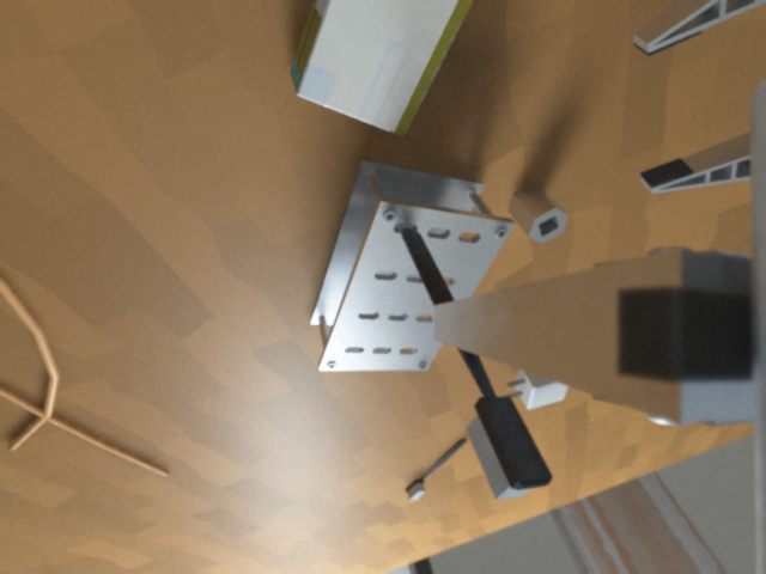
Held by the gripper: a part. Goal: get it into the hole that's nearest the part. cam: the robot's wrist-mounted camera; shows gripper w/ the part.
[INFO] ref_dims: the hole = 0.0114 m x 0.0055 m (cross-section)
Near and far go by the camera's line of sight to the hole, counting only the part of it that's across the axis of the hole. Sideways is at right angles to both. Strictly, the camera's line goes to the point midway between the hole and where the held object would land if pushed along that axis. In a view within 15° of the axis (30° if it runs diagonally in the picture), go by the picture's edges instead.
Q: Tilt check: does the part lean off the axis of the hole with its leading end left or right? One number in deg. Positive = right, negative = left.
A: 0
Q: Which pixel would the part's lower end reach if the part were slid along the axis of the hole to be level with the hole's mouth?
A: (407, 227)
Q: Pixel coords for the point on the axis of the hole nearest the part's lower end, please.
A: (406, 230)
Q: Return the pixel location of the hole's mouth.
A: (405, 228)
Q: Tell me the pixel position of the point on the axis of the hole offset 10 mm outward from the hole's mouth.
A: (412, 242)
